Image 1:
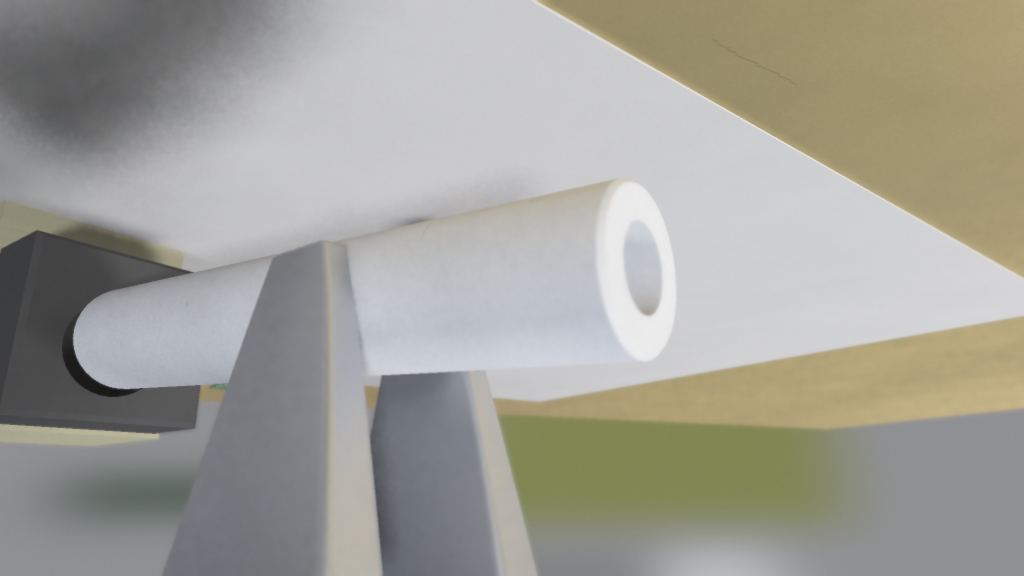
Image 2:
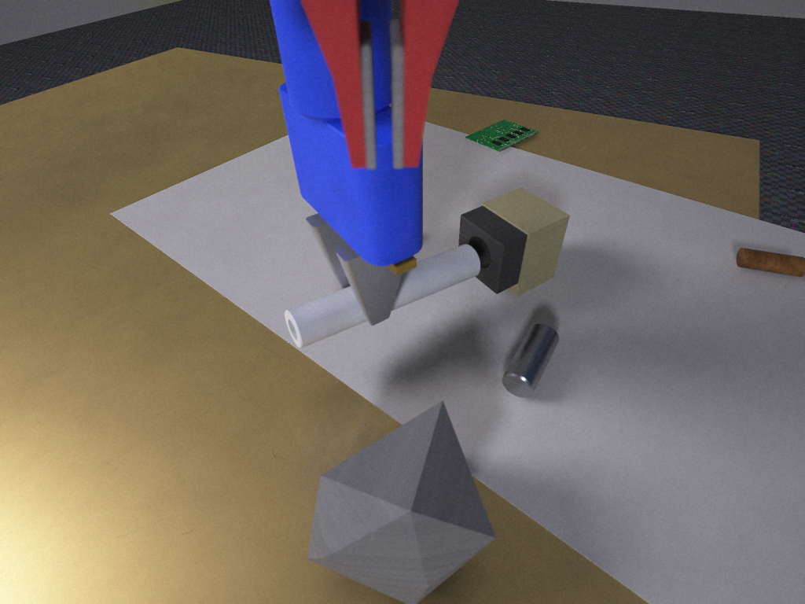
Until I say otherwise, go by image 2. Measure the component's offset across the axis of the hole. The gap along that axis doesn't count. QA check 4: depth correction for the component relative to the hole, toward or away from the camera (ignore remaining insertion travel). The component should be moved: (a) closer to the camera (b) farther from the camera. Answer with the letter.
b
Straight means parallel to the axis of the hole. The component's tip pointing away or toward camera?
away
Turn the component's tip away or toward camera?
toward
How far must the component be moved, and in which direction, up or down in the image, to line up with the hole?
2.4 mm up
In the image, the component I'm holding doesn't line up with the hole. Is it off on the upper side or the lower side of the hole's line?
lower
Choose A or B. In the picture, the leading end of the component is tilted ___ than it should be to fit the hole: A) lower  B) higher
A
